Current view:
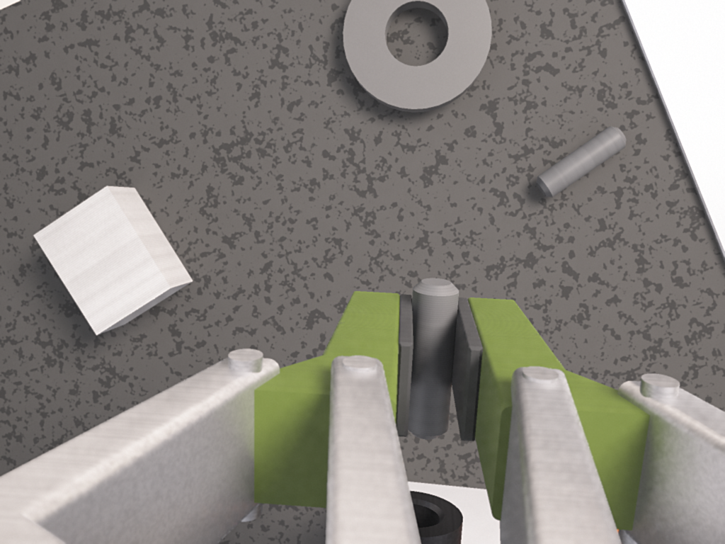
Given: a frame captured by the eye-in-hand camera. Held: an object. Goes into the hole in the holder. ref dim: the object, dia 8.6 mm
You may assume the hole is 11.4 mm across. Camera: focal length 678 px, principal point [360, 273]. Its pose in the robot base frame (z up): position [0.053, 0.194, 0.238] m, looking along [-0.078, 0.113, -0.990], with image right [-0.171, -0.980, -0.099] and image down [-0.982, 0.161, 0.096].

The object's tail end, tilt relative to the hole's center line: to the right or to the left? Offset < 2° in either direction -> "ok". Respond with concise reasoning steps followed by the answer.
Leading end at [425, 432]
30 mm back along its center line: [436, 286]
If it were straight, that would be at [437, 282]
The difference has a component of 1.0 px to the left
At about 5.28 px/mm, that's 1.0 / 5.28 = 0.2 mm
Its tail end leans asin(0.2 / 30) = 0° that way
So: ok

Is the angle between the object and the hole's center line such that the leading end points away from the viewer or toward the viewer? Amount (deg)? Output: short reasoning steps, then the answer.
If it were straight, the object would be seen about 71° from end-on
It's seen about 63° from end-on
Its tail end leans 71 - 63 = 8° toward the viewer, so its leading end points away from the viewer
So: Away, 8°

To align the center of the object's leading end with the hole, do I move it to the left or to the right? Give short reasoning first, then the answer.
Leading end at [425, 432], hole at [411, 512]
Gap along the axis ≈ 16.4 mm
Pushed straight in, it lands at [420, 512]
Its miss has a component of 8.5 px to the right
Scale that way ≈ 5.02 px/mm
Offset = 8.5 / 5.02 = 1.7 mm
So: Left

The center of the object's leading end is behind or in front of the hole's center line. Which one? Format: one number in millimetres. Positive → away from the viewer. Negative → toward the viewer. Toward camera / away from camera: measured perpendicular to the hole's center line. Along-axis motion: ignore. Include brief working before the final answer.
Leading end at [425, 432], hole at [411, 512]
Gap along the axis ≈ 16.4 mm
Pushed straight in, it lands at [420, 512]
Its miss has a component of 1.0 px away from the viewer
Scale that way ≈ 2.22 px/mm
Offset = 1.0 / 2.22 = 0.5 mm
So: 0.5

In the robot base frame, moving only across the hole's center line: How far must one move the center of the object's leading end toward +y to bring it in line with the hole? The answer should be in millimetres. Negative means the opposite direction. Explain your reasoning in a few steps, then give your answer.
Move to the right ≈ -1.7 mm, along [-0.23, -0.97, 0.02]
Move away from the viewer ≈ -0.4 mm, along [0.00, -0.01, -1.00]
y: -1.7 × -0.97 + -0.4 × -0.01 = 1.7 mm
So: 1.7

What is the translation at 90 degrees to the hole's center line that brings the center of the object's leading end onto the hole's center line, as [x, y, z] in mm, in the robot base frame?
[0.4, 1.6, 0.4]

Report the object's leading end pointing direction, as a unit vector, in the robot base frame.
[-0.96, 0.22, -0.14]

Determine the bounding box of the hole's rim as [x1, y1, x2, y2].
[383, 499, 439, 525]

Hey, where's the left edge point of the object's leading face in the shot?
[411, 431]

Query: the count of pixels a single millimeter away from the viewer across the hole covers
2.2
